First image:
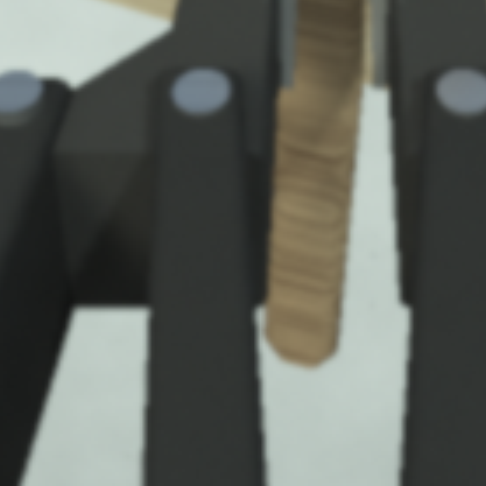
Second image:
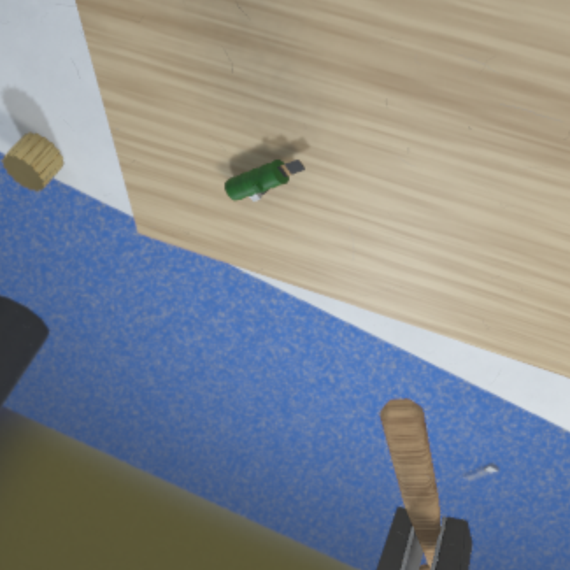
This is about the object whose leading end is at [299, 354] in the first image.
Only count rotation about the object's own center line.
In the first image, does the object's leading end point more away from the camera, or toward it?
away
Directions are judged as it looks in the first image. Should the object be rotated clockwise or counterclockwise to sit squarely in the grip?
counterclockwise
